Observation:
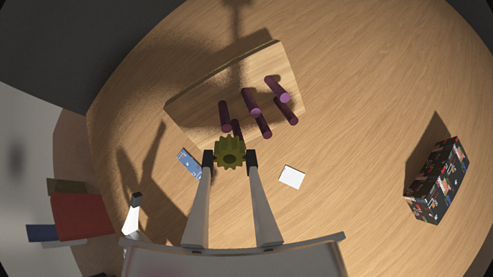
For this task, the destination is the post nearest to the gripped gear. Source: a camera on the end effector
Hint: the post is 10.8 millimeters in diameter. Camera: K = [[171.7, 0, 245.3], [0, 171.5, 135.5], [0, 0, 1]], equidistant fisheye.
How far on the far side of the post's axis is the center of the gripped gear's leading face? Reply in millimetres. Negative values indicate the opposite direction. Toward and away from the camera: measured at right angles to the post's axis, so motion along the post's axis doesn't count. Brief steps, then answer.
Leading end at (229, 146), post at (226, 128)
Gap along the axis ≈ 22.5 mm
Pushed straight on, it lands at (226, 131)
Its miss has a component of 3.0 px away from the camera
Scale that way ≈ 0.82 px/mm
Offset = 3.0 / 0.82 = 3.7 mm
So: 3.7
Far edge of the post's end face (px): (227, 133)
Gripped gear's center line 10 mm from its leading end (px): (229, 153)
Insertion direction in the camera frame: [-0.19, -0.60, 0.78]
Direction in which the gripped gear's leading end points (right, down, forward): [-0.08, -0.60, 0.80]
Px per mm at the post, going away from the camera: 0.8
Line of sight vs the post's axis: 35°
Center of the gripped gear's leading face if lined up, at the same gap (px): (229, 143)
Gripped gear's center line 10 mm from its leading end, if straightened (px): (230, 153)
